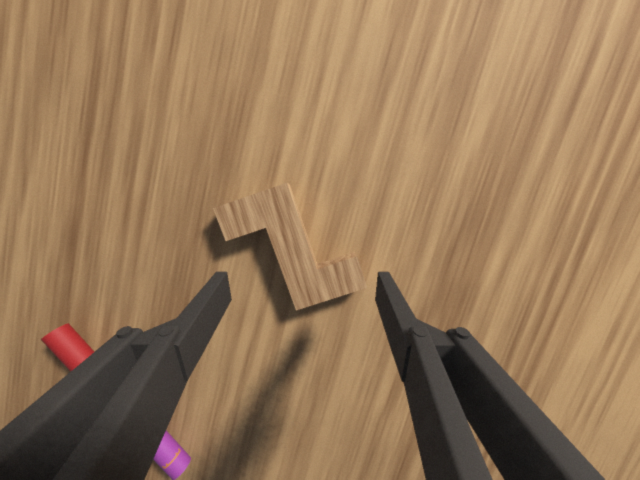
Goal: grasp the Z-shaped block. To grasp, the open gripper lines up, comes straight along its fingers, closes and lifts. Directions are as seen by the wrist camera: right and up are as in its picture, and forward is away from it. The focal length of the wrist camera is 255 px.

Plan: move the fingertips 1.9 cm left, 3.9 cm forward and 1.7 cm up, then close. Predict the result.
A finger hits the Z-shaped block on the way in.

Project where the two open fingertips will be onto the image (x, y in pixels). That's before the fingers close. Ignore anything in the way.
(222, 251) and (336, 252)

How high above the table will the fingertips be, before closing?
0.5 cm
